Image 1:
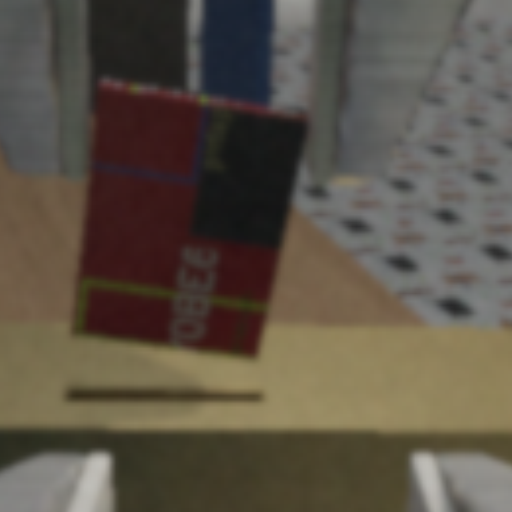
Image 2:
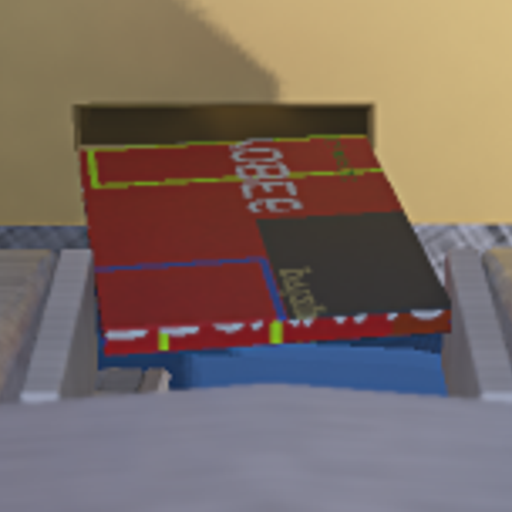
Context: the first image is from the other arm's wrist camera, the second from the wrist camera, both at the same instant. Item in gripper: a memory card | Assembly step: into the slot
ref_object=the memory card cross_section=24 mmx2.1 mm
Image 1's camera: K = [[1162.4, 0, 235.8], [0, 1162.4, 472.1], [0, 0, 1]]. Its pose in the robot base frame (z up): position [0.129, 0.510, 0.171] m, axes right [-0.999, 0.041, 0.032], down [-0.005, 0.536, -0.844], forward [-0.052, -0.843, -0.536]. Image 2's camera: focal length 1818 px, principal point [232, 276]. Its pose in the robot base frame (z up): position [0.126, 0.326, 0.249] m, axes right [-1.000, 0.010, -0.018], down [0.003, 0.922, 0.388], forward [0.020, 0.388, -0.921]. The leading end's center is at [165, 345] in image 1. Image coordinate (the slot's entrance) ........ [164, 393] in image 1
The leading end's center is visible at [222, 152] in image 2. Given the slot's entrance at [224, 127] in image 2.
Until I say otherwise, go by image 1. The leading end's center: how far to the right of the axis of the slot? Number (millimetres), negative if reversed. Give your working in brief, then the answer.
Leading end at [165, 345], slot at [164, 393]
Gap along the axis ≈ 7.0 mm
Pushed straight in, it lands at [165, 393]
Its miss has a component of 0.2 px right
Scale that way ≈ 7.63 px/mm
Offset = 0.2 / 7.63 = 0.0 mm
Final answer: 0.0
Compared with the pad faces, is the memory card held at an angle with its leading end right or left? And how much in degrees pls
8° left
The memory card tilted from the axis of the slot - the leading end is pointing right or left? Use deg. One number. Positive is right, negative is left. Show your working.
Leading end at [165, 345]
30 mm back along its center line: [202, 117]
If it were straight, that would be at [164, 108]
The difference has a component of 37.7 px right
At about 8.8 px/mm, that's 37.7 / 8.8 = 4.3 mm
Its rear end leans asin(4.3 / 30) = 8° that way, so its leading end points left
Final answer: -8
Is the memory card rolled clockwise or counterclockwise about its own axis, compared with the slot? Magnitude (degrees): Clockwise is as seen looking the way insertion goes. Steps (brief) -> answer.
Across its leading end, its midline runs from [71, 332] to [256, 358]
Matched to the slot, that would run from [71, 332] to [256, 358]
So it's rolled about 0°
Final answer: 0°
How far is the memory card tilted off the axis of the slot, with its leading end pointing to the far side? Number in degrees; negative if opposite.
4
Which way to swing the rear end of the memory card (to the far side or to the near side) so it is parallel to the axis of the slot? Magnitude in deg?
4° to the far side
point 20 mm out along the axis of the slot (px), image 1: [164, 249]
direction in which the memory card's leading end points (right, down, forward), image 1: [-0.18, 0.80, 0.57]
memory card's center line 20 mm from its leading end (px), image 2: [255, 255]
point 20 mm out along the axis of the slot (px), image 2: [218, 208]
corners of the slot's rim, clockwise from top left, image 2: [78, 109], [370, 107], [369, 145], [80, 146]
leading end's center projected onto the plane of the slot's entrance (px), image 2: [224, 126]
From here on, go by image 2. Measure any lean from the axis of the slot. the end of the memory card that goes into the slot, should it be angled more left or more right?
right
